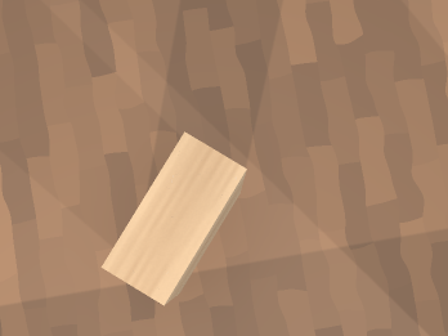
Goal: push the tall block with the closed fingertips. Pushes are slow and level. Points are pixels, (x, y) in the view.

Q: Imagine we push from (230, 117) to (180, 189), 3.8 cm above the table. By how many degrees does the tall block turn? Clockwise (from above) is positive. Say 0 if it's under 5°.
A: -7
